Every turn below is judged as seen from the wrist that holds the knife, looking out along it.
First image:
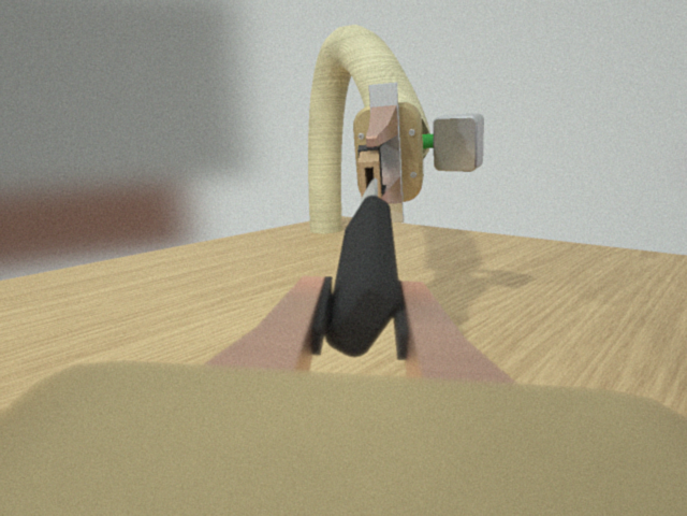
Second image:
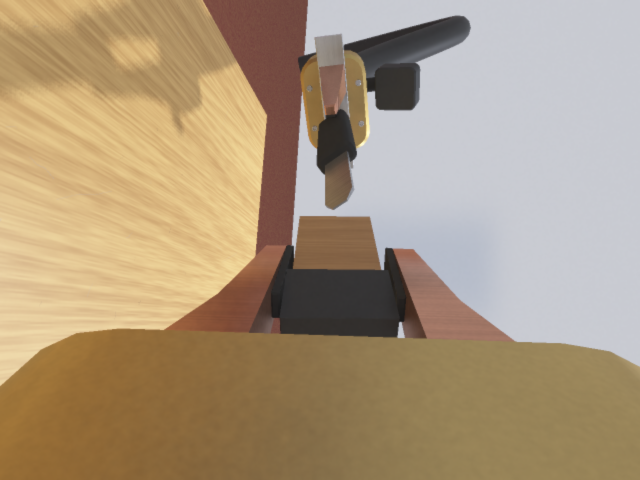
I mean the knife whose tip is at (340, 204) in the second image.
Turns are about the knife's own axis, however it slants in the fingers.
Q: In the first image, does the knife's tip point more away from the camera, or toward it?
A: Away

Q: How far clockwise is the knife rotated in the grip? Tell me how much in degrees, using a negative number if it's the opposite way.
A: 29

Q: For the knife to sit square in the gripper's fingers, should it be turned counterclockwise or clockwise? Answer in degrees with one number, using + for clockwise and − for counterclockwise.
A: -29
